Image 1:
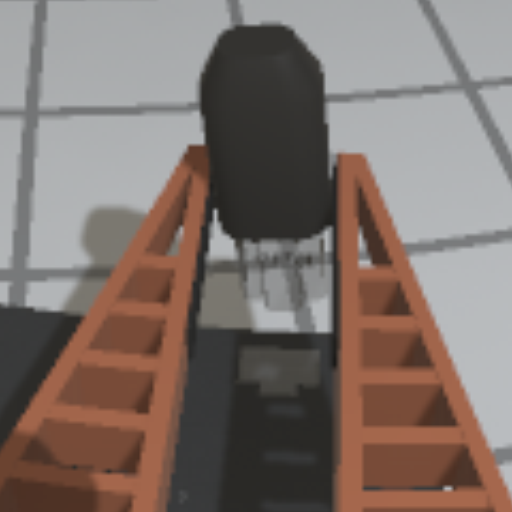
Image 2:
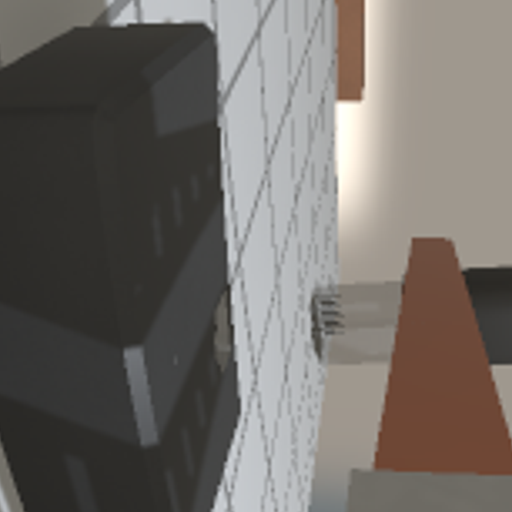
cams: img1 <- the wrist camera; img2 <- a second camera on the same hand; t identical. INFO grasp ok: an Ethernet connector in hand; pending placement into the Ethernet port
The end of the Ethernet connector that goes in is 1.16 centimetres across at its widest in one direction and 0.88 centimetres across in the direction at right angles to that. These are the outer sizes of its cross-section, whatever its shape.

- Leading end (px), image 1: (285, 285)
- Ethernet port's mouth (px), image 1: (279, 366)
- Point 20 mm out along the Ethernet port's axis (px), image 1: (284, 281)
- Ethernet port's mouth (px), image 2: (223, 333)
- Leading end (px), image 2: (316, 326)
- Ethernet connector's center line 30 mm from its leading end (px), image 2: (496, 316)
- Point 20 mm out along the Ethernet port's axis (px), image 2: (343, 338)
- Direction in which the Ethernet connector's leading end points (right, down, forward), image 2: [-1.00, 0.06, 0.04]
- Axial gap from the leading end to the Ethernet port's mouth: 15.1 mm
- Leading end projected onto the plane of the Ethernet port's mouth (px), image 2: (228, 321)
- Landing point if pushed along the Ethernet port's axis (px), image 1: (281, 348)
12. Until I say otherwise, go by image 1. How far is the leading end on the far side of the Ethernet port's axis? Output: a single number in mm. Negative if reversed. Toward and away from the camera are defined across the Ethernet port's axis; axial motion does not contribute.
3.7
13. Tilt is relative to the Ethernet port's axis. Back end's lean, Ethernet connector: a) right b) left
b
